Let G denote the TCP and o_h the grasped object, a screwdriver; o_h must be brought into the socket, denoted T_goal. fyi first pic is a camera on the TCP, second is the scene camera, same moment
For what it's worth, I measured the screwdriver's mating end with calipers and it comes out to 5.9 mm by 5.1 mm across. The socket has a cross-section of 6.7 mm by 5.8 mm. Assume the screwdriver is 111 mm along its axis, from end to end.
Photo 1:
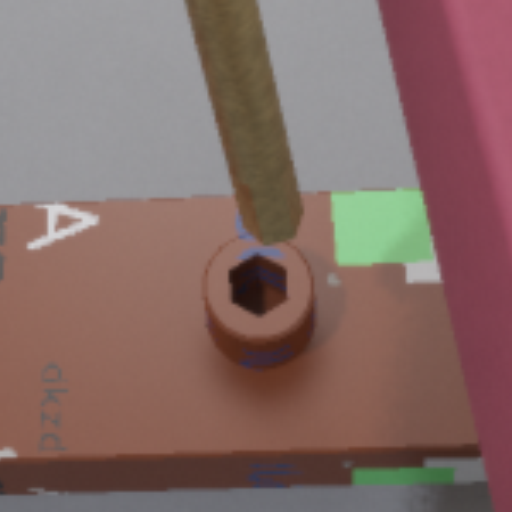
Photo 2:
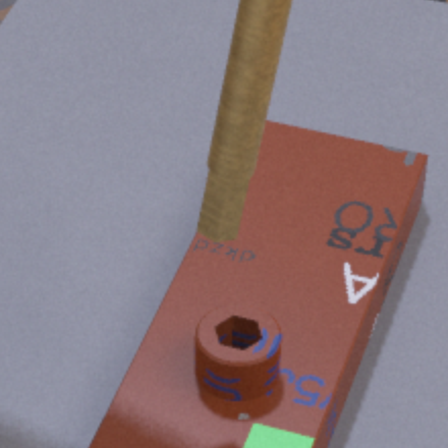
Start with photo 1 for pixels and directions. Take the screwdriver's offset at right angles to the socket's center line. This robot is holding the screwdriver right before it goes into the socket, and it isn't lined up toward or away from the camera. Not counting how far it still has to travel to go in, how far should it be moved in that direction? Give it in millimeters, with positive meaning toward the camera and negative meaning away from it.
-3 mm

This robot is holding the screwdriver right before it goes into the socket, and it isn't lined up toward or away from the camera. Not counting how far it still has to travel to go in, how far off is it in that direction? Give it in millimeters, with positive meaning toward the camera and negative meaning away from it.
+3 mm

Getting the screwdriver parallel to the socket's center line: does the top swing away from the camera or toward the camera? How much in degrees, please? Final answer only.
7.0 deg toward

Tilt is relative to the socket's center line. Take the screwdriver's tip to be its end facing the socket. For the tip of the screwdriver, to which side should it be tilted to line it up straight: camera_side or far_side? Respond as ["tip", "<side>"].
["tip", "far_side"]

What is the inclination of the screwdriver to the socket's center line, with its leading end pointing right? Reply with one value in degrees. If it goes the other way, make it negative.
5.4

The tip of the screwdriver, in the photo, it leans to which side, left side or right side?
right

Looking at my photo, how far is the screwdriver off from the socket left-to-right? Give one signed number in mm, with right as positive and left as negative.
+2 mm

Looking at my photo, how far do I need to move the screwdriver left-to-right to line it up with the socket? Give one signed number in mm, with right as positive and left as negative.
-2 mm

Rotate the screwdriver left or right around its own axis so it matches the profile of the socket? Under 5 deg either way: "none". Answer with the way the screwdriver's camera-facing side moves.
Right

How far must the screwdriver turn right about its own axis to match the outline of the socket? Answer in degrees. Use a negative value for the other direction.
19.4
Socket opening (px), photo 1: [258, 284]
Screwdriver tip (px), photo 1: [273, 221]
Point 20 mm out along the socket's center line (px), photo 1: [249, 191]
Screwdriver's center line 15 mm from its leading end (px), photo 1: [250, 124]
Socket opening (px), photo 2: [238, 332]
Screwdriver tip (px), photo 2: [217, 230]
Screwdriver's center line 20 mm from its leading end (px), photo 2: [245, 99]
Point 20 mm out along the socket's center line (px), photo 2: [242, 219]
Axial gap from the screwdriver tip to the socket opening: 19 mm
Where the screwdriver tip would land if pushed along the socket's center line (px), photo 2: [214, 338]
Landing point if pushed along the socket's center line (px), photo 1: [280, 309]

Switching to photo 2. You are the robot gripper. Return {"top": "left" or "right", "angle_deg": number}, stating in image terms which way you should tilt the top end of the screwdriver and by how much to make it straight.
{"top": "left", "angle_deg": 8.2}

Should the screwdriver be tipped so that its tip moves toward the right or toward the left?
Its tip should move toward the right.
